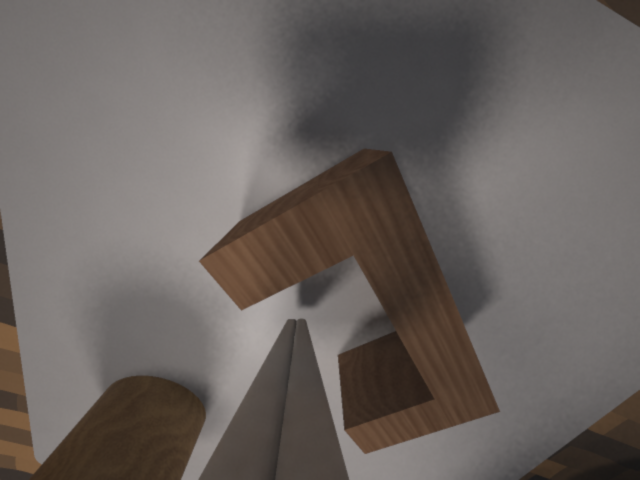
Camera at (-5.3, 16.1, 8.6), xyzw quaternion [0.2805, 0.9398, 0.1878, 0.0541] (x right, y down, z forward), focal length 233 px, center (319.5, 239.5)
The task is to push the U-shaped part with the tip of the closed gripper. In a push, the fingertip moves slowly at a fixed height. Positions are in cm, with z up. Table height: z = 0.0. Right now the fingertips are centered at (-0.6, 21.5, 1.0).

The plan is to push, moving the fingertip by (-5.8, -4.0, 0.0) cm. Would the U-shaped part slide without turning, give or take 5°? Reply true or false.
false

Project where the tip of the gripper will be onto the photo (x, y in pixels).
(374, 162)

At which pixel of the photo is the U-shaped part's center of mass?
(380, 305)

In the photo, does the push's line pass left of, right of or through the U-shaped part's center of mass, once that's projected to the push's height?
Left of it

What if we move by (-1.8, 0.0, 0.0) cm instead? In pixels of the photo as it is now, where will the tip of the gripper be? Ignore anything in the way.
(334, 308)

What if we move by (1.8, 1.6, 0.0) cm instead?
(285, 367)
